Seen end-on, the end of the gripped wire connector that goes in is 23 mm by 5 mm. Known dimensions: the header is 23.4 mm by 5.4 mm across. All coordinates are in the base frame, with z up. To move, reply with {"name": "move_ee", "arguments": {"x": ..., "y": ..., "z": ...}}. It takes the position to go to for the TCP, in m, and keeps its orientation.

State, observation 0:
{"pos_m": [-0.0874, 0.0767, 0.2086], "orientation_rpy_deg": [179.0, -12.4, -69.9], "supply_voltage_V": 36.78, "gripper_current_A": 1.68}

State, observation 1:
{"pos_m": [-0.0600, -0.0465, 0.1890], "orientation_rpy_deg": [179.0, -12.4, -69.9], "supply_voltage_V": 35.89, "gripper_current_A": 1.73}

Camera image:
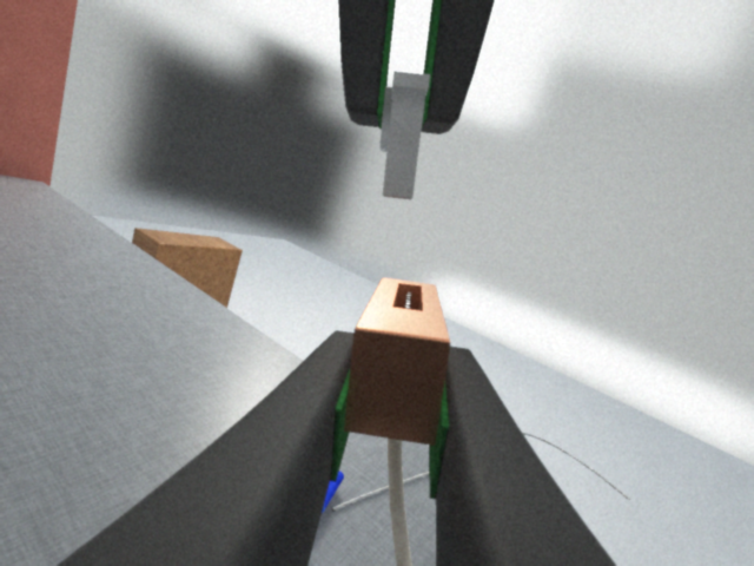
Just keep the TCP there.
{"name": "move_ee", "arguments": {"x": -0.0600, "y": -0.0465, "z": 0.1890}}
